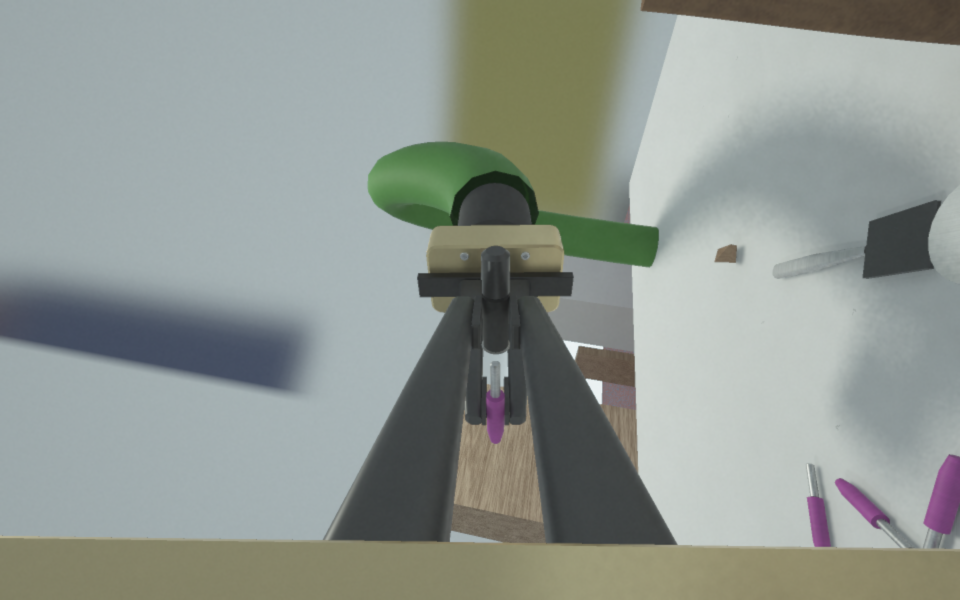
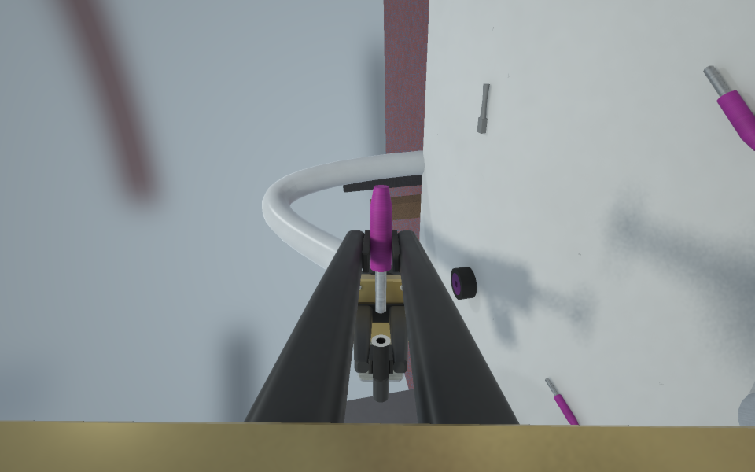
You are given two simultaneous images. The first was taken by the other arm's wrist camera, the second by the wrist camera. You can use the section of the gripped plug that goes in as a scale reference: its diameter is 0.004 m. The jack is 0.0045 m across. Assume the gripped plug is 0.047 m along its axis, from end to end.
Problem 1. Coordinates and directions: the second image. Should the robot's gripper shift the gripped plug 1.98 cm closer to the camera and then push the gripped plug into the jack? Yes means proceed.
No. That move goes the wrong way. Move the gripped plug 1.98 cm farther from the camera. Then push it straight in.
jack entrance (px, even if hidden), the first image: (495, 344)
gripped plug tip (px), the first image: (495, 363)
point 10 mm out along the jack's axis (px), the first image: (495, 367)
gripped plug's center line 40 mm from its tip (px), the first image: (495, 429)
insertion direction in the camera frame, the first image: [-0.02, -0.80, -0.60]
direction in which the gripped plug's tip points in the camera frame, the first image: [-0.02, -0.80, -0.60]
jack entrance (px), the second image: (381, 340)
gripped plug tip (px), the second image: (380, 311)
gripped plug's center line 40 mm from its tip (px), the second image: (381, 207)
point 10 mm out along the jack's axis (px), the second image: (381, 321)
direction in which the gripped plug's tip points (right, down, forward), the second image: [0.00, 0.94, 0.34]
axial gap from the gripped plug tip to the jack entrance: 2.79 cm
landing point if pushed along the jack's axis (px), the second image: (380, 371)
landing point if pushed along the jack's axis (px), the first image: (495, 305)
